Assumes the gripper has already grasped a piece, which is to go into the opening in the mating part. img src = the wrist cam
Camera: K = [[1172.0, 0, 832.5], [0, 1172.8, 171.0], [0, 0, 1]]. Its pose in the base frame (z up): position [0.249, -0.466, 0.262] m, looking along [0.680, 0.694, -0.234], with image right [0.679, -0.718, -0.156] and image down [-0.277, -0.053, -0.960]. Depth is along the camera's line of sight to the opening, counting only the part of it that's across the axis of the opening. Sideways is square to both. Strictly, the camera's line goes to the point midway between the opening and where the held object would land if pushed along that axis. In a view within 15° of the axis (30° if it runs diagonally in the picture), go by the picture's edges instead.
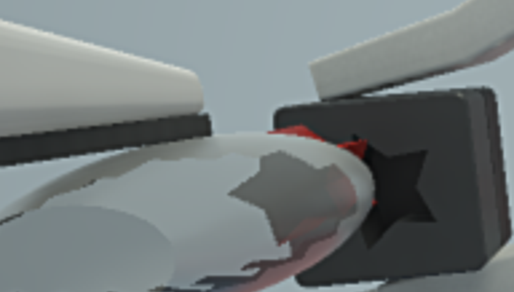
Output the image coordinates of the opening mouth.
(380, 190)
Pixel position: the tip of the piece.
(328, 174)
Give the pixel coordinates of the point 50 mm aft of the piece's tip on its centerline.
(146, 238)
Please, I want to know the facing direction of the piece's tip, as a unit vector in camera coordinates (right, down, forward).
[-0.11, -0.11, 0.99]
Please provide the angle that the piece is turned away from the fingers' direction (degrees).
13.5 degrees
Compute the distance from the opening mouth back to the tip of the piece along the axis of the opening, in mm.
9.2 mm
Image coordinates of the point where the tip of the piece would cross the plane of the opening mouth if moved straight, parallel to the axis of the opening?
(349, 167)
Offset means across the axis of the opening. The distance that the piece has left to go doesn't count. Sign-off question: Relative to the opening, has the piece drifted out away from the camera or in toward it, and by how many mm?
Out away from the camera, 2.5 mm
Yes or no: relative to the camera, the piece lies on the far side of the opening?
Yes
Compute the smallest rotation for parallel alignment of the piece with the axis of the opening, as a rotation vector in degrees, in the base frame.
[0, 0, 0]
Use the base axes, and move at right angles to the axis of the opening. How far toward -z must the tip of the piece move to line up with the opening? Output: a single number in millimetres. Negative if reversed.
+3.8
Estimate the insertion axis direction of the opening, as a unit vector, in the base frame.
[0.62, 0.77, -0.11]
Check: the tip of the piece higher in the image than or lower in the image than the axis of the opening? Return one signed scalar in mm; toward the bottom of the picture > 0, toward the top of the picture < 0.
-4.5
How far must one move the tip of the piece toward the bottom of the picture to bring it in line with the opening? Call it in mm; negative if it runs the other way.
+4.5
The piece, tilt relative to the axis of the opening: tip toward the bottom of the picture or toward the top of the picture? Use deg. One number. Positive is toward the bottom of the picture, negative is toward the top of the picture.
0.0
